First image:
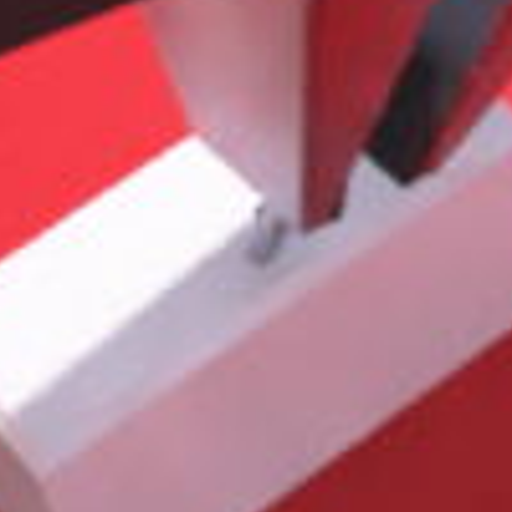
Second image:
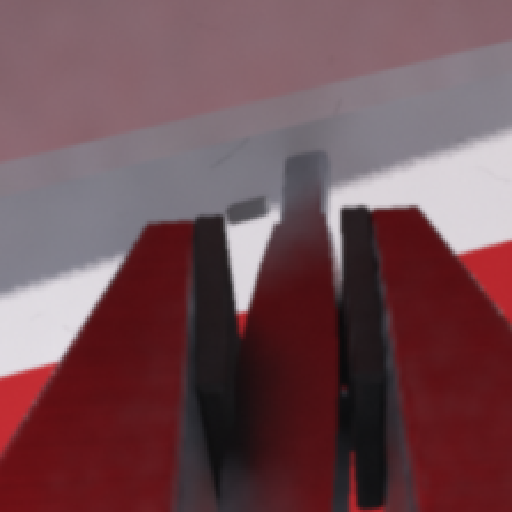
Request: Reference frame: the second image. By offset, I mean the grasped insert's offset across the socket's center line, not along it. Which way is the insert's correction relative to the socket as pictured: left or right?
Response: Left
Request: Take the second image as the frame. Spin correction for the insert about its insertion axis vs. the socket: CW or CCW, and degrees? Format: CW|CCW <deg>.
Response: CW 13
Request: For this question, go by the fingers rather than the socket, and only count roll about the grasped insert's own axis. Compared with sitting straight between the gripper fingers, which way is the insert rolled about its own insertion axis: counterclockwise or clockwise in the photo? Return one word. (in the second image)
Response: counterclockwise
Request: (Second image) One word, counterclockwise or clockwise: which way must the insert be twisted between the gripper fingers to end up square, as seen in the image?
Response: clockwise
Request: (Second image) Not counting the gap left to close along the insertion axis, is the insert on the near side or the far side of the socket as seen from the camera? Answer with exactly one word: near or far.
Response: near
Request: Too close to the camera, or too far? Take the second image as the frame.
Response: Too close.
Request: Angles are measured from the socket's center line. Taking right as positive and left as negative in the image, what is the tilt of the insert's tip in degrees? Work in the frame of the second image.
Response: 17°
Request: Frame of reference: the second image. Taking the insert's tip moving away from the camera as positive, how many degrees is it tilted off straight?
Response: 16°
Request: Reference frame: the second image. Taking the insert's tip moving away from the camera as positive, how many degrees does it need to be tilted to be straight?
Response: -16°
